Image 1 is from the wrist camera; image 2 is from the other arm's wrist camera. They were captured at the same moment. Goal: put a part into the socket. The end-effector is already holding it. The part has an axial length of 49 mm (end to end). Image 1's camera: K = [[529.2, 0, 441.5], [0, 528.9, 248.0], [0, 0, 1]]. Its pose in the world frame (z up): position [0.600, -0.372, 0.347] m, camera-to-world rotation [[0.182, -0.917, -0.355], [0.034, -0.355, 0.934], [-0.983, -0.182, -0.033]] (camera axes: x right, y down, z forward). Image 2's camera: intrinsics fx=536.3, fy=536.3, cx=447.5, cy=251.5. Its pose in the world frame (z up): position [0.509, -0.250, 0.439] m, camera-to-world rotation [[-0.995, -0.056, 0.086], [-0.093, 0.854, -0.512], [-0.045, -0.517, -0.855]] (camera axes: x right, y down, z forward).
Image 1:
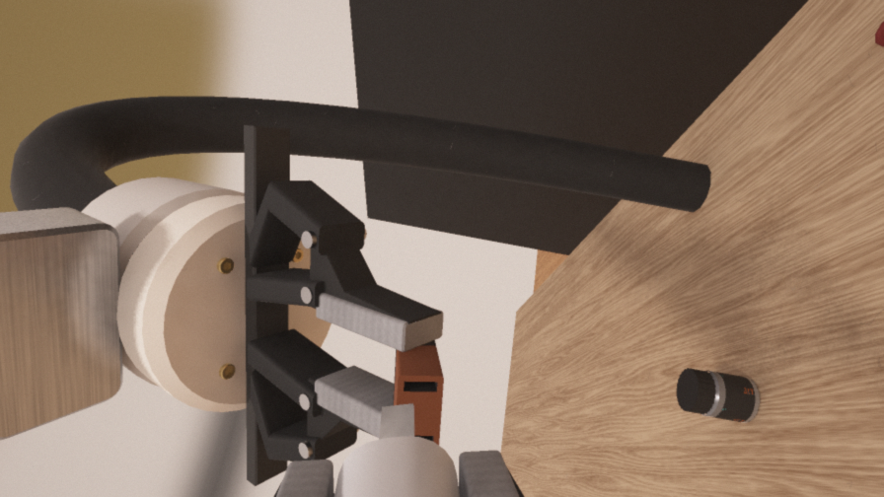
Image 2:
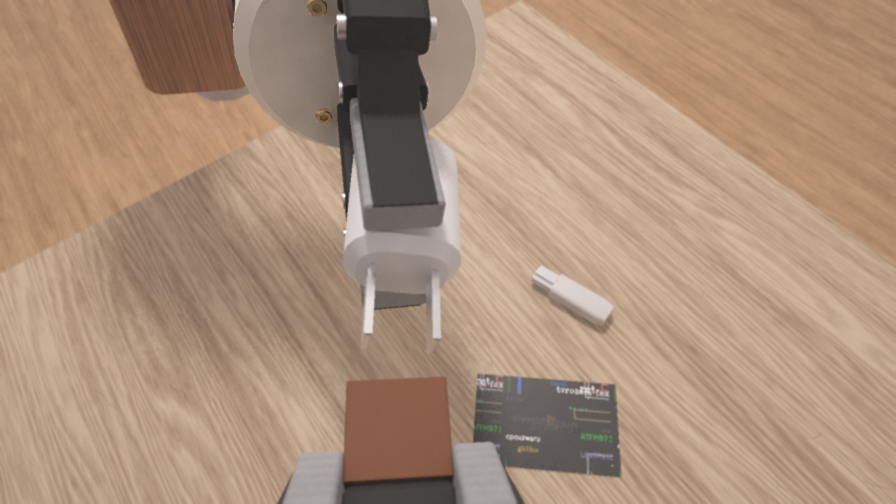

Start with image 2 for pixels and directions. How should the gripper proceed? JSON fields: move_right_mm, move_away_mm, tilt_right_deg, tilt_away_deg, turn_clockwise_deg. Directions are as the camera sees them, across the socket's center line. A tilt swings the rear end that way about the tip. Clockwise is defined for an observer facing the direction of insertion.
{"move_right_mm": -0.8, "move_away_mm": 3.9, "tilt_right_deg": -3, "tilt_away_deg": 2, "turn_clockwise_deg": 9}

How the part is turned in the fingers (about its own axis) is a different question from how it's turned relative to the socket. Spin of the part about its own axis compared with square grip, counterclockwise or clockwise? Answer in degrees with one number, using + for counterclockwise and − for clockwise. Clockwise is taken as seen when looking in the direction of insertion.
5

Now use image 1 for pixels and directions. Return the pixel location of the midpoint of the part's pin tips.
(401, 435)

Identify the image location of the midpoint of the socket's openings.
(418, 413)

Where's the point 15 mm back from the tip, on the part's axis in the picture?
(400, 485)

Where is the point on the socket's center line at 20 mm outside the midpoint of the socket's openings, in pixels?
(425, 470)

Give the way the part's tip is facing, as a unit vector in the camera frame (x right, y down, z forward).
[-0.06, -0.25, 0.97]

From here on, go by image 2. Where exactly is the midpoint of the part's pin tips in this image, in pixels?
(400, 344)

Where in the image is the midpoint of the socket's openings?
(397, 389)

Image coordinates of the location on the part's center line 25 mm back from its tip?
(402, 238)

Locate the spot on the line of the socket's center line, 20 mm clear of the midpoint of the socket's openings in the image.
(395, 298)

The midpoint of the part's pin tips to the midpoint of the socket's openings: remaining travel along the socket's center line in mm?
7.2 mm

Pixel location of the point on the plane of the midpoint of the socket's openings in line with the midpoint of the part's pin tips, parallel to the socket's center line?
(401, 380)

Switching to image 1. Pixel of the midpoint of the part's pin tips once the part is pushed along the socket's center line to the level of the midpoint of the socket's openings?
(400, 417)

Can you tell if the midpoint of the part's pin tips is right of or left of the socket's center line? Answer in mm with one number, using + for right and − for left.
-3.9

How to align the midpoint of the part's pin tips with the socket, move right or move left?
right
